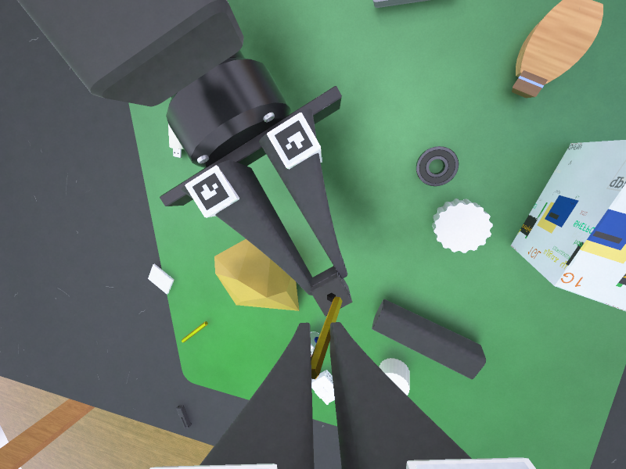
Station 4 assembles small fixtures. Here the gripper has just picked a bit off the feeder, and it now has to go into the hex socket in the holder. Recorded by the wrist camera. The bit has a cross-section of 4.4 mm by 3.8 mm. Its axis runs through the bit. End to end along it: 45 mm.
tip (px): (337, 300)
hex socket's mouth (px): (331, 297)
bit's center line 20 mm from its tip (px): (328, 325)
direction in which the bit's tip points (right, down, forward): [0.26, -0.27, 0.93]
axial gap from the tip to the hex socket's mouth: 5 mm
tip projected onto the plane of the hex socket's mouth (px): (337, 296)
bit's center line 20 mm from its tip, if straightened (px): (340, 320)

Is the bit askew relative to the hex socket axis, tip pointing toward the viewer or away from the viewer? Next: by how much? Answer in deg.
6 degrees toward

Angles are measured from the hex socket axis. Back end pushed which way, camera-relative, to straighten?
Toward the camera.
